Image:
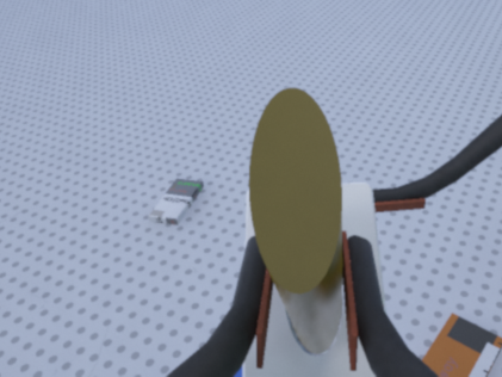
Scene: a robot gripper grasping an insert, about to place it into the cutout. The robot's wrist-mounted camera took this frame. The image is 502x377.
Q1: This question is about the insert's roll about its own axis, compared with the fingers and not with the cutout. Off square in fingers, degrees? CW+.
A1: -5°
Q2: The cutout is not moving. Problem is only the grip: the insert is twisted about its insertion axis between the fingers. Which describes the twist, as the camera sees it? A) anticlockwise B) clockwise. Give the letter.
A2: A
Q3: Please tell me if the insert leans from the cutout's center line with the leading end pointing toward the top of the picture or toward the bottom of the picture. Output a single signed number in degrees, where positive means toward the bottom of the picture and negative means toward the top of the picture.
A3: -2
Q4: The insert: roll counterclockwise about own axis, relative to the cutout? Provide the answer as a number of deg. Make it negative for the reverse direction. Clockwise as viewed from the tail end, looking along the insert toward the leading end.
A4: 1
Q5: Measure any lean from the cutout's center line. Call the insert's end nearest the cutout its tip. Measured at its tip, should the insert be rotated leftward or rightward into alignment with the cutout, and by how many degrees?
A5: Leftward, 3°
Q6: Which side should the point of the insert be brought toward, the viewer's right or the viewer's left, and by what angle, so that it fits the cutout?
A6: The viewer's left, 3°
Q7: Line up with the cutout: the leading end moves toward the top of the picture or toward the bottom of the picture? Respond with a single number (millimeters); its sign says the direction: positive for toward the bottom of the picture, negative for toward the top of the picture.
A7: -1.0
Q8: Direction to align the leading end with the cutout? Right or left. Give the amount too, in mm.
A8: 0.0 mm
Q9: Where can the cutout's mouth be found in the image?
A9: (313, 282)
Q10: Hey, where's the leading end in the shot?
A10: (314, 281)
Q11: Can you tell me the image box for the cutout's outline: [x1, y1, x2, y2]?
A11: [285, 220, 342, 352]
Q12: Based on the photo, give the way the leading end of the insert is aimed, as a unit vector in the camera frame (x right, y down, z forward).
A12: [0.05, 0.53, 0.84]
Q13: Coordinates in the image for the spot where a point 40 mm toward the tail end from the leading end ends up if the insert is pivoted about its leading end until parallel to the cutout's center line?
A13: (319, 188)
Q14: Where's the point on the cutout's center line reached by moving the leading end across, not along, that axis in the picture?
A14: (314, 275)
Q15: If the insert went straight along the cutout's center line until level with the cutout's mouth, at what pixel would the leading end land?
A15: (313, 287)
